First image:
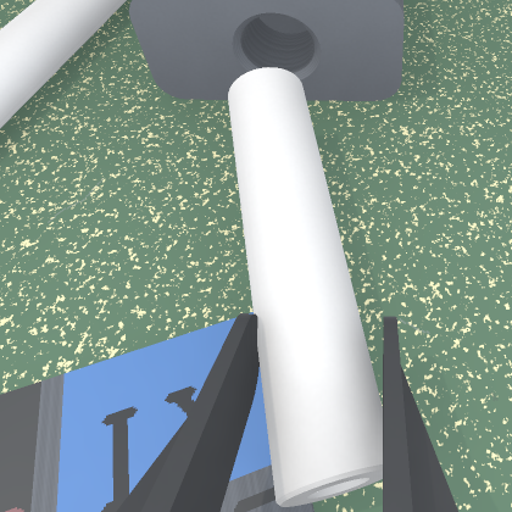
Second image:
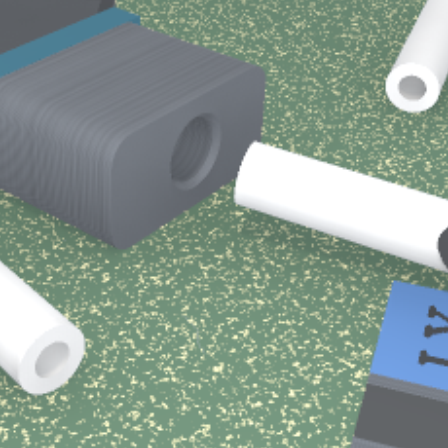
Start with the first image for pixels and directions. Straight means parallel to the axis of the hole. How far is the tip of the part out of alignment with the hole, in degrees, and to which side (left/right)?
17 degrees, left
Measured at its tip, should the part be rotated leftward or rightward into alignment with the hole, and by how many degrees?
Rightward, 17°
